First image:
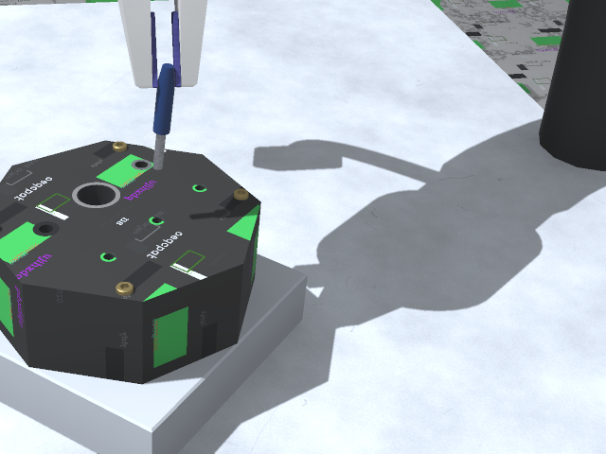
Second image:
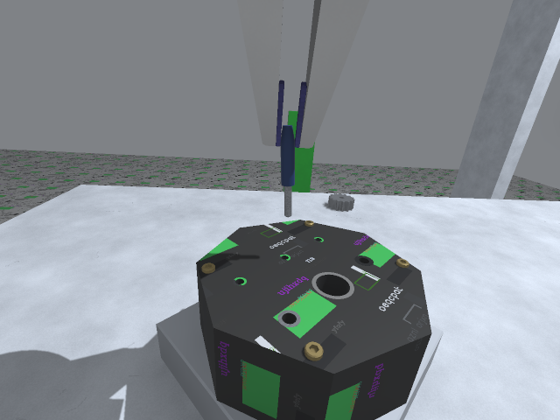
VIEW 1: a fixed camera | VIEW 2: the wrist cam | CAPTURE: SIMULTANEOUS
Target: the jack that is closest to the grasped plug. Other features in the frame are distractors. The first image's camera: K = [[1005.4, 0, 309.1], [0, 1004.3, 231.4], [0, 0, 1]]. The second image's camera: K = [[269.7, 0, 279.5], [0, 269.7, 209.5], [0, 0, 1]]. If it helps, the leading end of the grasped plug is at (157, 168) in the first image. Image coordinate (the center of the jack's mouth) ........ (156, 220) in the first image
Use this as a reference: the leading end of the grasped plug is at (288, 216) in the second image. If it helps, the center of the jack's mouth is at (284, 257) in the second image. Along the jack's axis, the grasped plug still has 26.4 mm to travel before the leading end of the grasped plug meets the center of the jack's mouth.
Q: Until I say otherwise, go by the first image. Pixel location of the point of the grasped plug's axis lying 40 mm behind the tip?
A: (166, 82)
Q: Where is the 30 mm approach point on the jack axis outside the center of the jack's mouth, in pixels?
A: (157, 161)
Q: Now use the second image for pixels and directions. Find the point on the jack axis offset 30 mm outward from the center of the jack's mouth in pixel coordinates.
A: (288, 209)
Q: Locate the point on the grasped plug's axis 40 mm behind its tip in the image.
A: (287, 141)
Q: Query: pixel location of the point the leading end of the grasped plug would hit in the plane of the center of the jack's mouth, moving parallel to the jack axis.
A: (284, 257)
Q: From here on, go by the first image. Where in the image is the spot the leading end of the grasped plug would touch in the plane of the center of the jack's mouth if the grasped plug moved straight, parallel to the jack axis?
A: (156, 220)
